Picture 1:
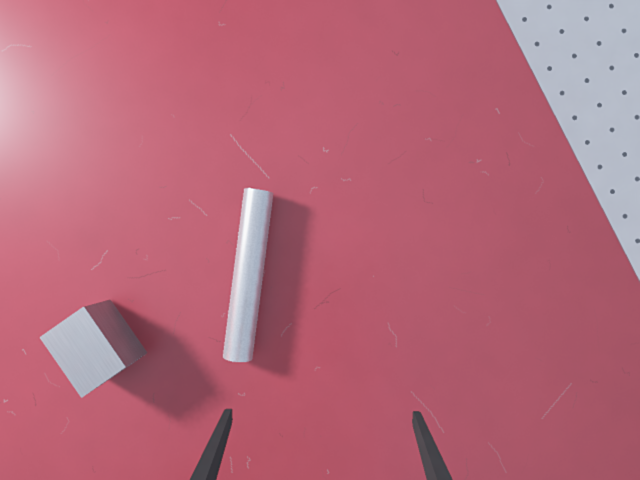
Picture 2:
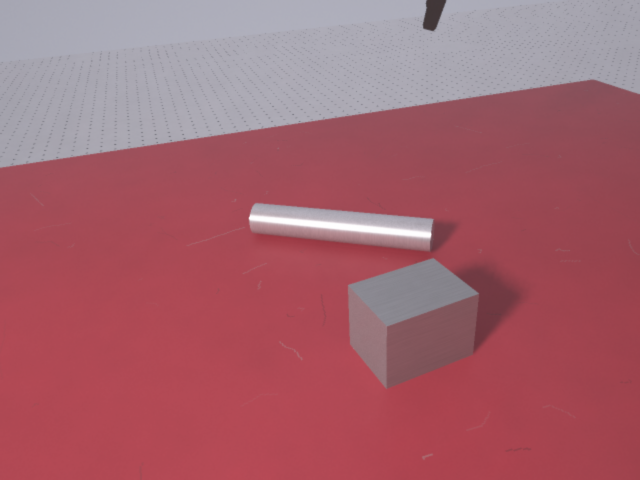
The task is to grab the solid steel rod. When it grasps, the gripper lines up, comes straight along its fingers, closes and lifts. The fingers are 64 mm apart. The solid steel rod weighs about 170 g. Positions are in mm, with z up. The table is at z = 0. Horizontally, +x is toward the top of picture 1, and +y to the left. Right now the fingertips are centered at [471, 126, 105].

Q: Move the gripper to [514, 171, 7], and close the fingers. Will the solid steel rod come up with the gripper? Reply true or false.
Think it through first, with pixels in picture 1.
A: Open fingertips: [191, 273] and [301, 274]
Their height above the table: 7 mm
Way in: clear.
The fingers overlap it by 11 mm from their tips.
Width at the pads: 16 mm
Once gripped, the pads press on it about 5° from head-on.
Weight: about 170 g
Center of mass: [248, 274]
The pads can hold that.
Answer: true
